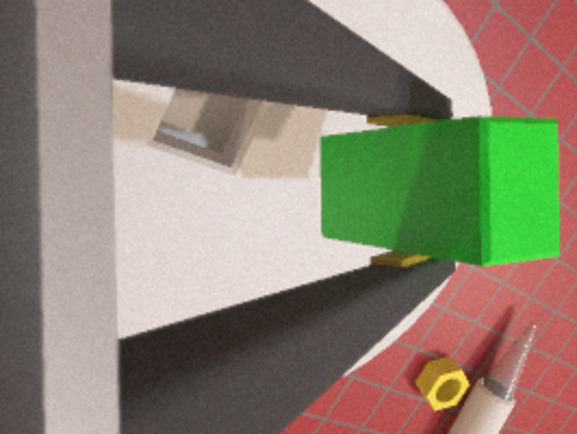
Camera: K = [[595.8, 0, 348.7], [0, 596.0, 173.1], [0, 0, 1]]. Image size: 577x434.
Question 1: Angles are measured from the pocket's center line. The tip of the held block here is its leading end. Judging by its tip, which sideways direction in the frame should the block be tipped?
Right
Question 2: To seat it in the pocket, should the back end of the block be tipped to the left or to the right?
left
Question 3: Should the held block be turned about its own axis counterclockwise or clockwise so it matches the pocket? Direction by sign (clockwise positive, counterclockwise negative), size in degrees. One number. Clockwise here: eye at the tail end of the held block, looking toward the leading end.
20
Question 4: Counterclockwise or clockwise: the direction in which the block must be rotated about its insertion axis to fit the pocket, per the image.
clockwise
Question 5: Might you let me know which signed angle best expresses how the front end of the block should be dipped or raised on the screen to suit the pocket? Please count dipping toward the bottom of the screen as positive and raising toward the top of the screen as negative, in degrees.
-20°
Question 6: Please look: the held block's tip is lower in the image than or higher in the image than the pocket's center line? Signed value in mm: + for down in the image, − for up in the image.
12.4
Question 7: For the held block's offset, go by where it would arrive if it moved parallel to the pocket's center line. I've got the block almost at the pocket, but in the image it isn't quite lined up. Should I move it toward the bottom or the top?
top
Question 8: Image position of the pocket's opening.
(216, 107)
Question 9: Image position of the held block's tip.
(351, 185)
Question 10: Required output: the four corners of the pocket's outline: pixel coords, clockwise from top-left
(199, 39), (277, 75), (232, 169), (153, 142)
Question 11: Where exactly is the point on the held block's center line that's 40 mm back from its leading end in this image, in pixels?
(516, 189)
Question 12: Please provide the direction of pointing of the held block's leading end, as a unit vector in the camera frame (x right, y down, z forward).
[-0.51, 0.01, 0.86]
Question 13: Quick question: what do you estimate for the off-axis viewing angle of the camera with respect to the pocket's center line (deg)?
20 degrees
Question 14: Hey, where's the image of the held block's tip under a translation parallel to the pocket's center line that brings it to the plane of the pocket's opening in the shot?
(317, 154)
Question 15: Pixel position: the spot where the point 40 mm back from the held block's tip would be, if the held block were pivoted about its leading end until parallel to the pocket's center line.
(483, 307)
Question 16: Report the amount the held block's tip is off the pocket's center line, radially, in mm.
23.1 mm
